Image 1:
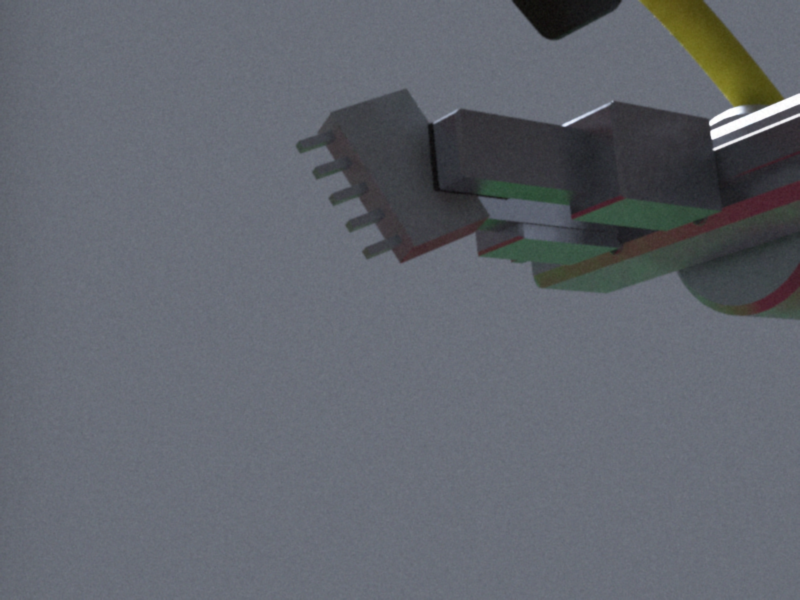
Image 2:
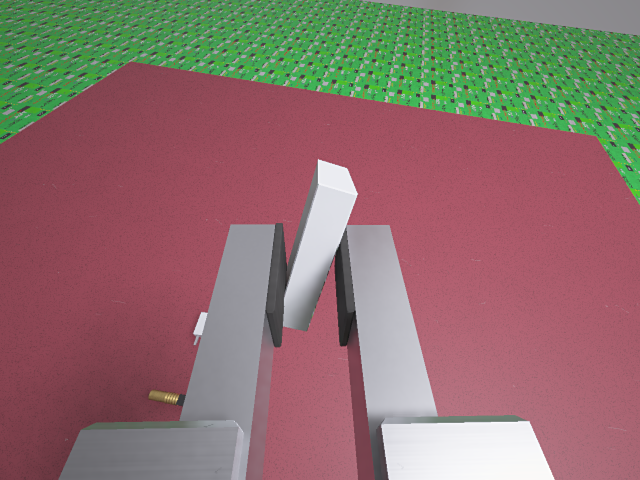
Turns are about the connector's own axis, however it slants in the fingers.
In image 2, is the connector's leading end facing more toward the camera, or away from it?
Away
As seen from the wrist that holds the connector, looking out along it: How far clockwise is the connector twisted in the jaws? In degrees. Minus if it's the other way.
16
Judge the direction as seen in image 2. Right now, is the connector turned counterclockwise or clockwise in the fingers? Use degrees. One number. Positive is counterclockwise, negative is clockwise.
-16
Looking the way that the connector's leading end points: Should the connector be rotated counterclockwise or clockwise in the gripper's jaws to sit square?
Counterclockwise
